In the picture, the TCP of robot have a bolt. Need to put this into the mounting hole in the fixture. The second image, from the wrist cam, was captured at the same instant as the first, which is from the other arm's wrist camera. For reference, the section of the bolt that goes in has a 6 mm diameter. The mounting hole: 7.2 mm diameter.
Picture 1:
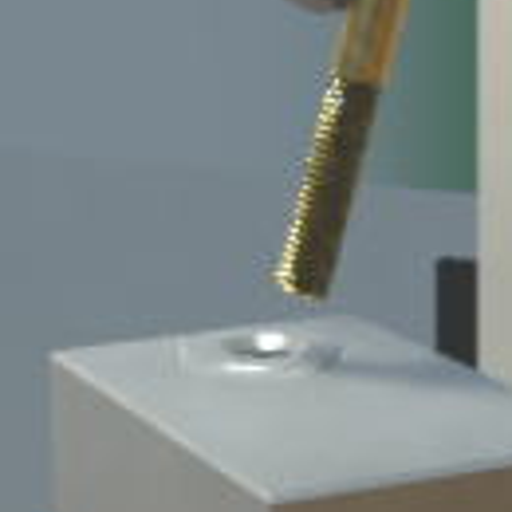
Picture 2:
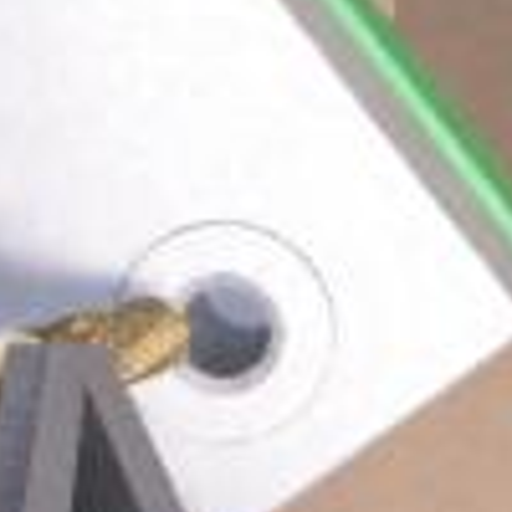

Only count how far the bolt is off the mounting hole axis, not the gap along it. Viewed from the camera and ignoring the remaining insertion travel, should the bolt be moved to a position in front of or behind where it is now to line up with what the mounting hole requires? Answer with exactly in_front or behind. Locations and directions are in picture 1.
behind
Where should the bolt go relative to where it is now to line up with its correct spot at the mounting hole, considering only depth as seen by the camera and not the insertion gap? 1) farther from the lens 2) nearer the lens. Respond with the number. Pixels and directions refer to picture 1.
1
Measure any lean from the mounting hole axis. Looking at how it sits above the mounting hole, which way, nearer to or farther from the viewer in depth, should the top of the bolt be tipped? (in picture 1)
Away from the viewer
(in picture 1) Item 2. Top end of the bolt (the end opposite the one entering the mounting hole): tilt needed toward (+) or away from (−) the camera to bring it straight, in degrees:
-5°
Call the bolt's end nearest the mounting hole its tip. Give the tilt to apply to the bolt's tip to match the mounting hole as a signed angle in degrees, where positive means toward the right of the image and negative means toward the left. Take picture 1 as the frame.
+15°
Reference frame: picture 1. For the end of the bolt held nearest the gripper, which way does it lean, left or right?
right
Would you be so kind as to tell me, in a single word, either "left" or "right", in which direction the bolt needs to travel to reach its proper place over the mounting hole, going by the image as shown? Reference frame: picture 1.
left
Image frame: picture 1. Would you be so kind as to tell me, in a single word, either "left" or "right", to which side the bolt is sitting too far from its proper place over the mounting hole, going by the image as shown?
right
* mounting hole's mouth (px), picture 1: [262, 345]
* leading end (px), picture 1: [301, 289]
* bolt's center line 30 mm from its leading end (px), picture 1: [373, 15]
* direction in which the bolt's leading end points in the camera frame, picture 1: [-0.23, 0.94, 0.24]
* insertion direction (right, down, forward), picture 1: [0.02, 0.99, 0.15]
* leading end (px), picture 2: [153, 336]
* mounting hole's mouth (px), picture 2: [221, 334]
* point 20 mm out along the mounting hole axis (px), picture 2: [197, 379]
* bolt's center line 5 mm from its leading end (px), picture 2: [127, 344]
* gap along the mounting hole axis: 6.5 mm
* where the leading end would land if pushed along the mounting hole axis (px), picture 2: [162, 323]
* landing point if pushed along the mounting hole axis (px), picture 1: [302, 349]
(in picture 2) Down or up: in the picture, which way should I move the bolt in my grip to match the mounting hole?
down
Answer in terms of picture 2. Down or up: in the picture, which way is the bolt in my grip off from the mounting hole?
up
